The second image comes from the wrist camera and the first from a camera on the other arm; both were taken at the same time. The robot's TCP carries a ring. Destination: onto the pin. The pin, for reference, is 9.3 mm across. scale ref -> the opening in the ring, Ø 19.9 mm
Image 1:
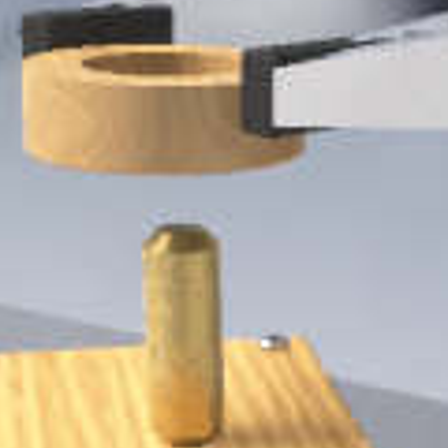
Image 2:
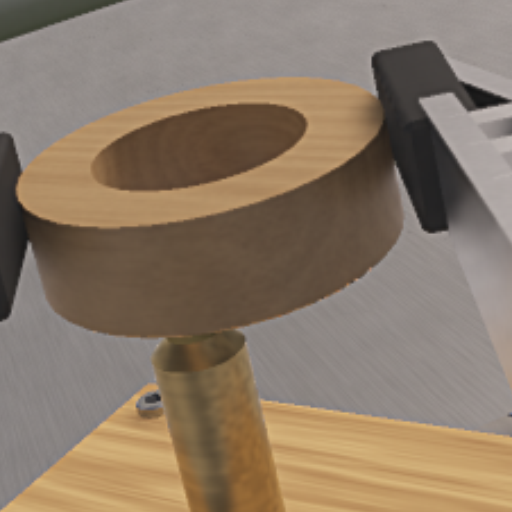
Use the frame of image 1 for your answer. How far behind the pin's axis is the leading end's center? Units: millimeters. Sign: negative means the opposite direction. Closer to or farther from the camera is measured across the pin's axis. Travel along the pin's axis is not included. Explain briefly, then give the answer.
Image 1: leading end at (166, 149), pin at (180, 228)
Image 2: leading end at (222, 247), pin at (193, 330)
Let g be the gap along the axis, d the offset away from image 1's camera, and s the offset to the right in image 1
s ≈ -1.3 mm
In image 1 it looks 9.6 mm out along the axis: 0.97 g + 0.23 d = 9.6
In image 2 it looks 4.4 mm across the axis (right is positive): 0.68 d - 0.73 s = 4.4
Solving: g = 8.7 mm, d = 5.1 mm
So: 5.1

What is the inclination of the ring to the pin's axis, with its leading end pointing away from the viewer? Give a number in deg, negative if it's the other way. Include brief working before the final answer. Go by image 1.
If it were straight, the ring would be seen about 79° from end-on
It's seen about 80° from end-on
Its back end leans 80 - 79 = 1° away from the viewer, so its leading end points toward the viewer
So: -1
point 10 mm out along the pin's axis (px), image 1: (177, 146)
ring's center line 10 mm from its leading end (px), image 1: (164, 65)
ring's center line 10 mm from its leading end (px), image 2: (198, 147)
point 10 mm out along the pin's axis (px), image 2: (170, 234)
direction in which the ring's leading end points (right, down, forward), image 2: [0.22, 0.93, 0.29]
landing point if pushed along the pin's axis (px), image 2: (242, 331)
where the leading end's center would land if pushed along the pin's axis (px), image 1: (169, 219)

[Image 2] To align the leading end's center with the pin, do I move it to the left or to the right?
left

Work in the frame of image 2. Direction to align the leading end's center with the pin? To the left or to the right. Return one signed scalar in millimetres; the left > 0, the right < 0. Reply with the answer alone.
4.4
